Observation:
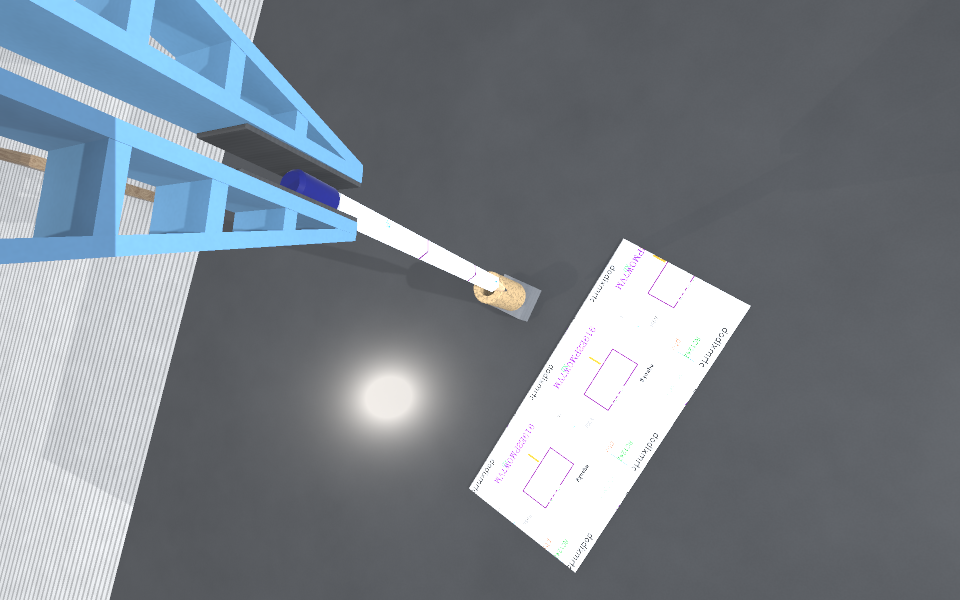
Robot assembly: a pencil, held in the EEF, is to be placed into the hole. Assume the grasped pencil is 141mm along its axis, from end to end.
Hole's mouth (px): (487, 287)
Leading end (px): (506, 290)
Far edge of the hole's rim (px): (480, 284)
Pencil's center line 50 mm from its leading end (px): (460, 267)
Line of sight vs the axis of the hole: 27 degrees
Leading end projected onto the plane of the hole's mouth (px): (507, 290)
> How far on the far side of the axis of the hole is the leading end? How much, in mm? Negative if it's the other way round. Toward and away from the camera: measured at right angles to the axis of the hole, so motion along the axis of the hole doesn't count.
-10.6
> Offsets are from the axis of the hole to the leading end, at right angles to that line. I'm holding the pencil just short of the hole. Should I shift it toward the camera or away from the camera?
I should shift it away from the camera.
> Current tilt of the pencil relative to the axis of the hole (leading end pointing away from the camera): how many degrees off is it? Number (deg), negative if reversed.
1
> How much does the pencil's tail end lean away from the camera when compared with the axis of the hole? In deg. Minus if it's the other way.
-1
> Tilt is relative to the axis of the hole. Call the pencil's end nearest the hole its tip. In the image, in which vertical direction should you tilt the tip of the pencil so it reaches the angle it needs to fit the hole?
Up
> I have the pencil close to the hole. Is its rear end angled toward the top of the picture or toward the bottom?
Top
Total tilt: 2 degrees
